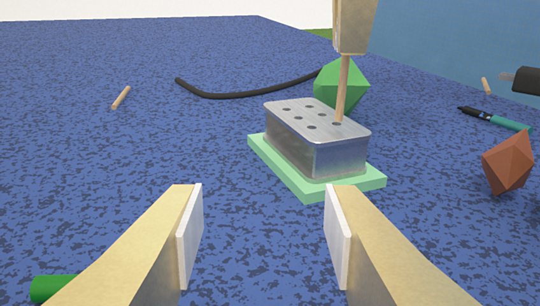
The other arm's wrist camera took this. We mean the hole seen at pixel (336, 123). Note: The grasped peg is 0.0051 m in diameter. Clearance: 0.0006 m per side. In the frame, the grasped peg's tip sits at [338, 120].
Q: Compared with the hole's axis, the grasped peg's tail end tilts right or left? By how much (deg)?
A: 1° right

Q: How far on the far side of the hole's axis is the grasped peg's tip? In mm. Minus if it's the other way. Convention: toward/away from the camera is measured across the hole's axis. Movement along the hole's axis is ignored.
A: -7.4

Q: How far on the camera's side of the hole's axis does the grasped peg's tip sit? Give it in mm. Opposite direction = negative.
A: 7.4

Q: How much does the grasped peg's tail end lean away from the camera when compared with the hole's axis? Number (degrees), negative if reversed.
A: -4
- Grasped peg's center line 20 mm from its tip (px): [342, 89]
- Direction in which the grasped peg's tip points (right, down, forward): [-0.02, 0.87, 0.49]
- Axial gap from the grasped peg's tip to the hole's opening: 5.4 mm
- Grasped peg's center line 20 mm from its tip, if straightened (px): [341, 88]
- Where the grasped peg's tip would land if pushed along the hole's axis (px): [337, 128]
